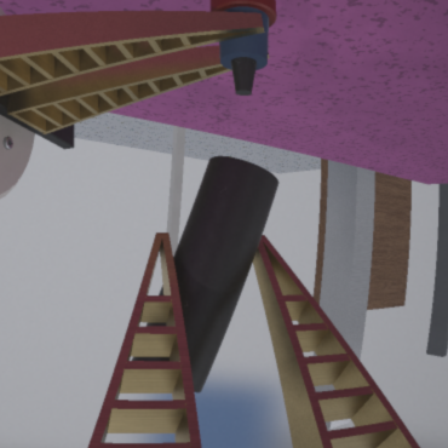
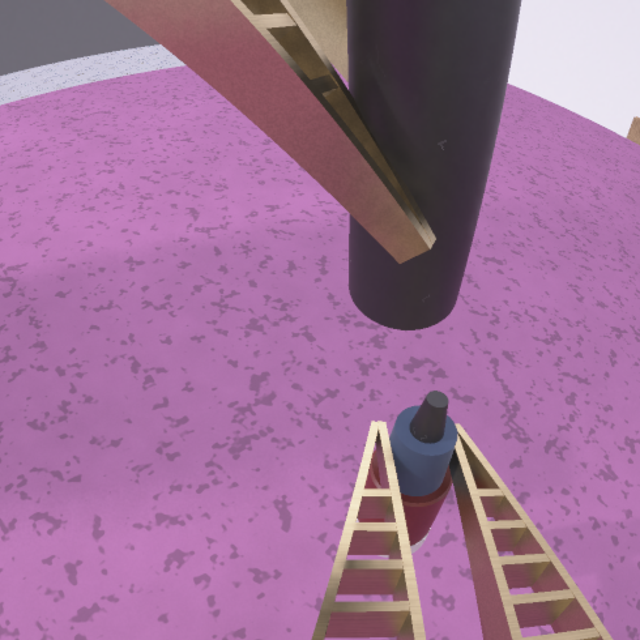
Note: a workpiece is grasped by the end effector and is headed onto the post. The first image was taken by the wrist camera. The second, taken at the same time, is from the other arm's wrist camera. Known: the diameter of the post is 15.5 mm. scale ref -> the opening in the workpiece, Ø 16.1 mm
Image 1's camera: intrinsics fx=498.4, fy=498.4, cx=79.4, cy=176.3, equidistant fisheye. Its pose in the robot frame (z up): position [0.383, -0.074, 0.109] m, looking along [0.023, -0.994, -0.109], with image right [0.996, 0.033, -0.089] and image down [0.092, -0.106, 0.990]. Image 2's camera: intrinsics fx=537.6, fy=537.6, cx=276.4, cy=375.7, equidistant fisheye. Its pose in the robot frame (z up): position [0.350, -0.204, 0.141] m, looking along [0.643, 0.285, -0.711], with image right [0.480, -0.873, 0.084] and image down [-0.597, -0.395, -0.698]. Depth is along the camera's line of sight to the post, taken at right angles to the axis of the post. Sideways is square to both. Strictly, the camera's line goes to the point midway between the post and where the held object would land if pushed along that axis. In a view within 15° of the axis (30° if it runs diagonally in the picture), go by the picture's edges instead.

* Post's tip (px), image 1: (243, 93)
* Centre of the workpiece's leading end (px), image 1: (244, 171)
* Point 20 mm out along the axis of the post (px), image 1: (241, 161)
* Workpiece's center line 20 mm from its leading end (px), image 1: (217, 246)
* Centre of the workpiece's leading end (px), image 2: (403, 286)
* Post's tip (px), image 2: (437, 399)
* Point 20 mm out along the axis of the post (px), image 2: (463, 321)
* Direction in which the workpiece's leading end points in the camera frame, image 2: [0.10, 0.51, 0.86]
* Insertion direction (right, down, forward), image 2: [-0.03, 0.71, 0.71]
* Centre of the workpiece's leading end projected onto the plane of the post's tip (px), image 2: (380, 389)
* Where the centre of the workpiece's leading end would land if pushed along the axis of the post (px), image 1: (246, 77)
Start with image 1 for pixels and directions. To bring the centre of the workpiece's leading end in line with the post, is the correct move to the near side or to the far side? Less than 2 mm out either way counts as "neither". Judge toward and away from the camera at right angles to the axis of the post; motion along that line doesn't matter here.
Far side
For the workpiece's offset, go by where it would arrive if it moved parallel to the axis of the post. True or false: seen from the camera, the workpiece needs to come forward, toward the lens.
False
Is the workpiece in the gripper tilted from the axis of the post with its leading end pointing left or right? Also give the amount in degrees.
15.3° right
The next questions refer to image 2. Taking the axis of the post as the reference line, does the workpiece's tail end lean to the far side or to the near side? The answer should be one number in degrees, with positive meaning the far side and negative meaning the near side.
-16.0
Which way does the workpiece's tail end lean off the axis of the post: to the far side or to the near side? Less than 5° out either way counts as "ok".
Near side
